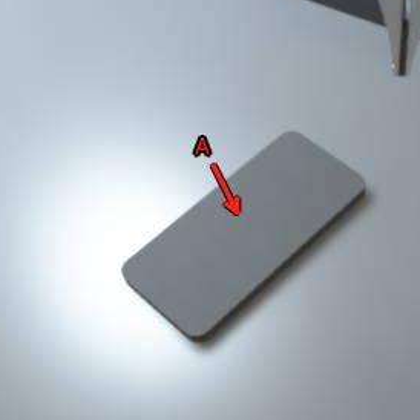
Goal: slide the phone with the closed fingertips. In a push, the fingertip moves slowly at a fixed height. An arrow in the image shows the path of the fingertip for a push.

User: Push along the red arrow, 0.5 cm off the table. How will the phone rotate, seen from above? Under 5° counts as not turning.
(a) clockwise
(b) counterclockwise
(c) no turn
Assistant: c
